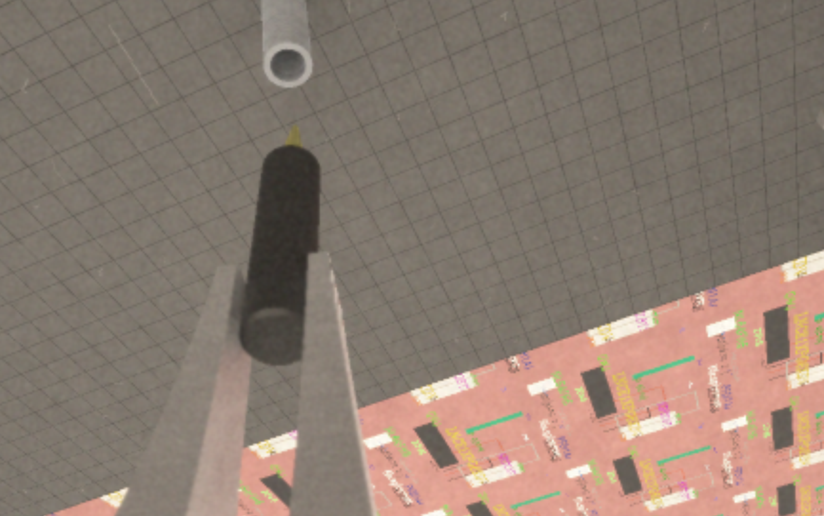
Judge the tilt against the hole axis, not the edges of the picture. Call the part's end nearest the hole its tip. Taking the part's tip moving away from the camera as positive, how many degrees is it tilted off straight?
6.8°
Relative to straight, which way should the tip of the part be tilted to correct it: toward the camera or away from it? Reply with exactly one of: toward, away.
toward
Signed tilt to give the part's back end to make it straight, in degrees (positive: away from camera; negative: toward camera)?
+6.8°
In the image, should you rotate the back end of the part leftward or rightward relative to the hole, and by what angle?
Rightward, 4.2°
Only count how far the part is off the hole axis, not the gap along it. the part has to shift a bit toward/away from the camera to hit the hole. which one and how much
toward, 5.3 mm
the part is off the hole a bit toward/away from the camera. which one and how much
away, 5.3 mm
